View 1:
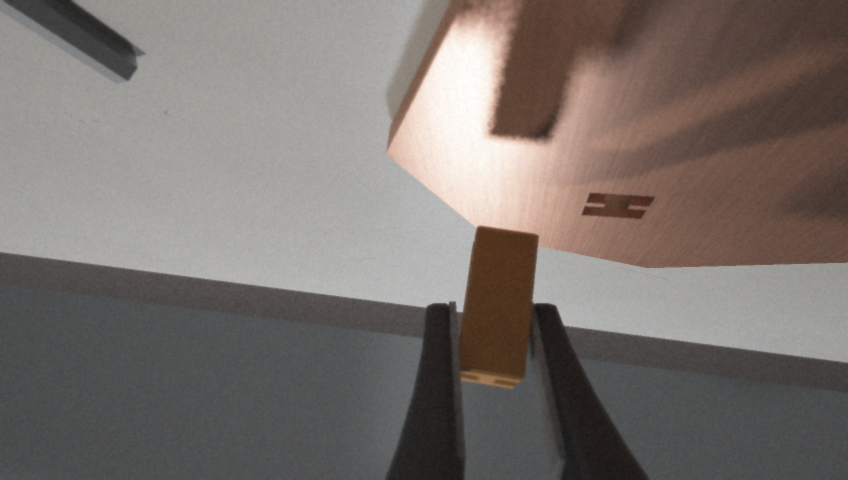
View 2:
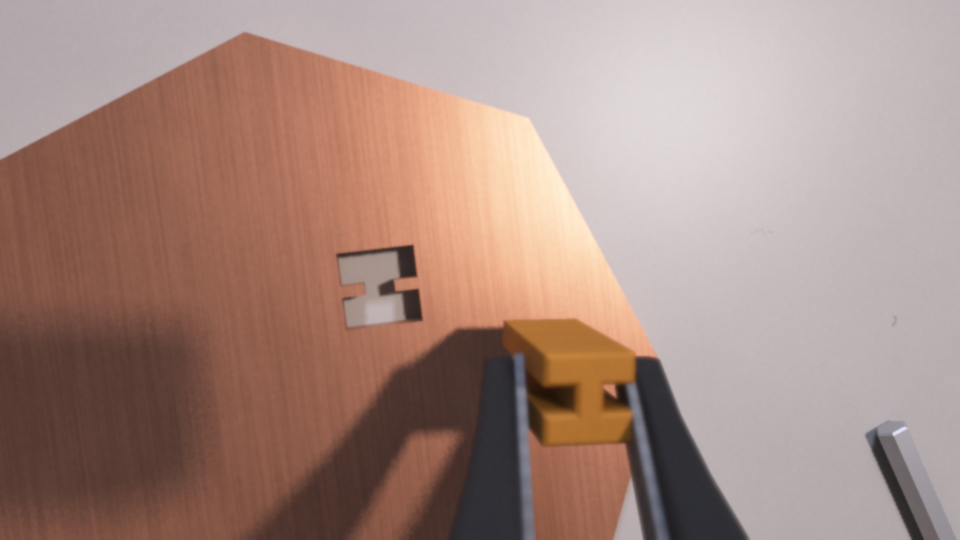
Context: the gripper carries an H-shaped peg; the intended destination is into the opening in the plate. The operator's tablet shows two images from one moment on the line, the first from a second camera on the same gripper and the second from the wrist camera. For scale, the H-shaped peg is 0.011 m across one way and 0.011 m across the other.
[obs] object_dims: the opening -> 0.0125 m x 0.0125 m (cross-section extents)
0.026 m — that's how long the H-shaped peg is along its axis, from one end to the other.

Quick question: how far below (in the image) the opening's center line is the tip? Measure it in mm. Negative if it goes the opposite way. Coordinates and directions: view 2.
9.5
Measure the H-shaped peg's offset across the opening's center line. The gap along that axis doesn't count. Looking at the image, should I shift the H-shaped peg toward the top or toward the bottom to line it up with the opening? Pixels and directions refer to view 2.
Shift it toward the top of the image.
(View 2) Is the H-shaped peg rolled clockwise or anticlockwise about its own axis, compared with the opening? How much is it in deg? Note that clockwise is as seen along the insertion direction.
6.7° clockwise
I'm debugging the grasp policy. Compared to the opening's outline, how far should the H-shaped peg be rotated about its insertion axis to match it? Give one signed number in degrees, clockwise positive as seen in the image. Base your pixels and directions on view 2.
-6.7°
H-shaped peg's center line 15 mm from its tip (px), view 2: x=565, y=378
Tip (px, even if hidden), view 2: x=538, y=355
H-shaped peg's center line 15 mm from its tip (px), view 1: x=494, y=317
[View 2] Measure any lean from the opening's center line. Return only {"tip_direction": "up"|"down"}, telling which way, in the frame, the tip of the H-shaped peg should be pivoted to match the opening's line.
{"tip_direction": "down"}
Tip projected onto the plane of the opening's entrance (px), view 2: x=523, y=344
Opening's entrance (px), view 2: x=379, y=287
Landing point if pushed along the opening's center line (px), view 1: x=509, y=175
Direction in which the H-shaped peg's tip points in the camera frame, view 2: [-0.16, -0.10, 0.98]
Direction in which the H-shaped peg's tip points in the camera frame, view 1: [0.16, -0.92, 0.36]
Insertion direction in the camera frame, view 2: [-0.12, -0.03, 0.99]
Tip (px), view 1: x=504, y=239
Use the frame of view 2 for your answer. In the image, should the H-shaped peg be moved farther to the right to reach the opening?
No
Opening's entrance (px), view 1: x=616, y=206
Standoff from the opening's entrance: 13.1 mm
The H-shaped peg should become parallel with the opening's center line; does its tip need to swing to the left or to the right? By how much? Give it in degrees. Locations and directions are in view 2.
2.7° right
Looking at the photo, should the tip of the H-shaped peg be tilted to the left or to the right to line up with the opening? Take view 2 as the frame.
To the right.
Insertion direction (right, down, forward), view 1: [0.12, -0.95, 0.30]
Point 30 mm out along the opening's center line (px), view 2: x=377, y=301
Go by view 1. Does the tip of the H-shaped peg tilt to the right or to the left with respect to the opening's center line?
Right
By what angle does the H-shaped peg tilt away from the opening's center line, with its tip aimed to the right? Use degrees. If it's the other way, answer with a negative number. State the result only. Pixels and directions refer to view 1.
1.8
